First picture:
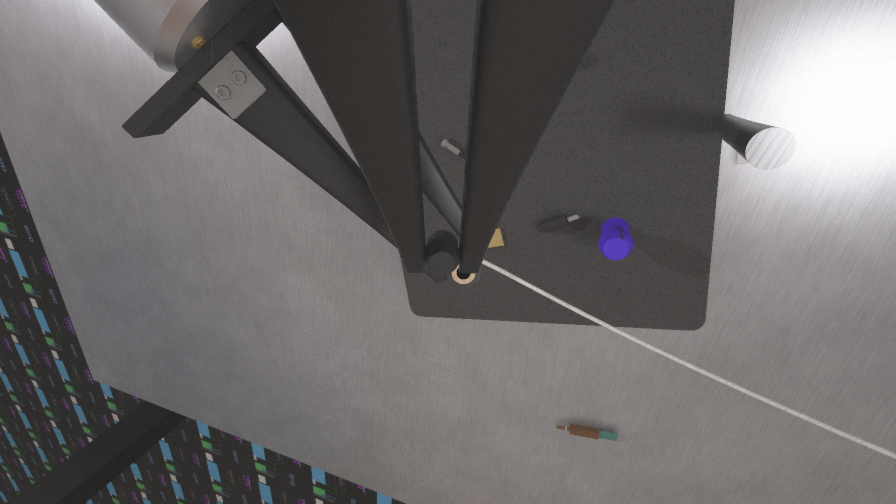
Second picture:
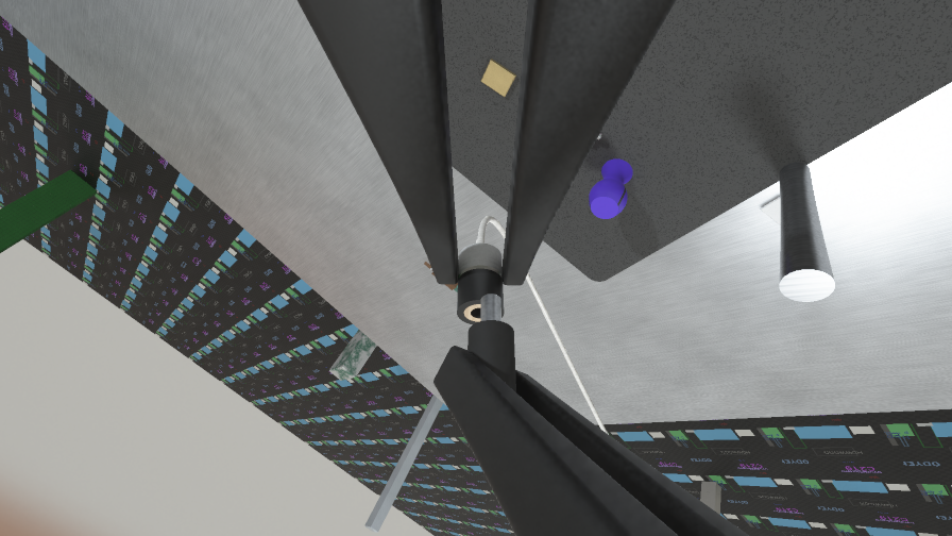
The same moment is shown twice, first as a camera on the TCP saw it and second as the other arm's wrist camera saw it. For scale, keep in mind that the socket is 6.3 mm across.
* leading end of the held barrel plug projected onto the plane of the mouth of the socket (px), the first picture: (442, 236)
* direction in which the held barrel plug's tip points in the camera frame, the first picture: [0.00, -0.24, 0.97]
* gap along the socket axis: 6 mm
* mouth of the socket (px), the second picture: (480, 313)
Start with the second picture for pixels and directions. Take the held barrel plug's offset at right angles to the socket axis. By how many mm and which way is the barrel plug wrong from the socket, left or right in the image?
3 mm right
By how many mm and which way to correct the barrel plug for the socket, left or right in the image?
3 mm left
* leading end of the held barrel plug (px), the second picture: (490, 297)
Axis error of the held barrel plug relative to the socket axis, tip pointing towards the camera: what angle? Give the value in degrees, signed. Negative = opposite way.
-1
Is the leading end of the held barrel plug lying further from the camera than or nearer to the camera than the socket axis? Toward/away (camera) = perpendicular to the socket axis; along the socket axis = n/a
nearer
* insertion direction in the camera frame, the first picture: [-0.02, -0.24, 0.97]
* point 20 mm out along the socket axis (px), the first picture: (466, 287)
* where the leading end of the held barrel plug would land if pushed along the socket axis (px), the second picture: (490, 278)
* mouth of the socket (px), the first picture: (463, 272)
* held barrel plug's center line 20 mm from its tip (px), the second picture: (491, 364)
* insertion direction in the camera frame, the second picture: [0.01, -0.79, 0.61]
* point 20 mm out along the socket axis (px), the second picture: (480, 372)
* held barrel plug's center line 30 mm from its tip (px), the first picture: (442, 257)
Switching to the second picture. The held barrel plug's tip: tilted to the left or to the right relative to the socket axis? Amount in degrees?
right, 1 degree
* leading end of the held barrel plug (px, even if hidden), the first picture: (442, 239)
